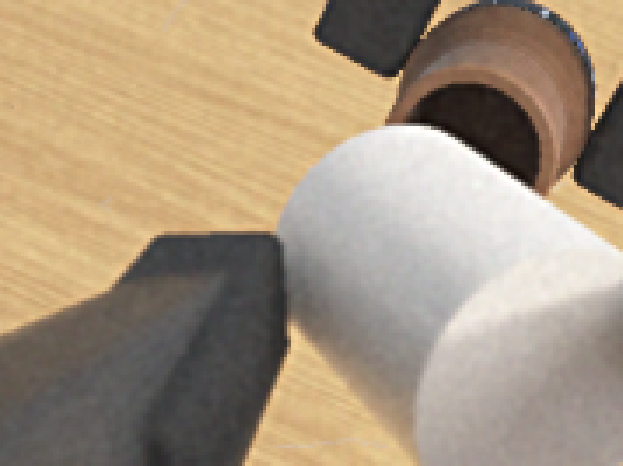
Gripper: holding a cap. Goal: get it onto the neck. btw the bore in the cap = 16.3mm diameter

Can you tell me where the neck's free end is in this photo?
[467, 154]
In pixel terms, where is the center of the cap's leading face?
[385, 242]
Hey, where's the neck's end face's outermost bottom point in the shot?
[466, 242]
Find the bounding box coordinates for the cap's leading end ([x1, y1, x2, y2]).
[269, 124, 492, 353]
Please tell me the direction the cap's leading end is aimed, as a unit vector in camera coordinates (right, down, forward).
[-0.44, -0.33, 0.83]
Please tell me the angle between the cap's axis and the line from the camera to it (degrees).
35 deg
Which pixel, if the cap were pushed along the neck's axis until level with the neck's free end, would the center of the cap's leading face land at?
[412, 199]
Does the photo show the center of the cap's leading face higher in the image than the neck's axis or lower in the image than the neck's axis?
lower
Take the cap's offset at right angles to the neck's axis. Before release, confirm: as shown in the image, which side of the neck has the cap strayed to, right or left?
Left
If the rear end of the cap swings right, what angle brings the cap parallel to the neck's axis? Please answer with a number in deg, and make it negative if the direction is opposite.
-34
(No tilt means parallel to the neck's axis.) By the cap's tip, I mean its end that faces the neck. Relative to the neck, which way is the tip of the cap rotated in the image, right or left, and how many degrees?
Left, 34 degrees
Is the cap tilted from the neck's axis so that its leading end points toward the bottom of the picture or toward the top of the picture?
up
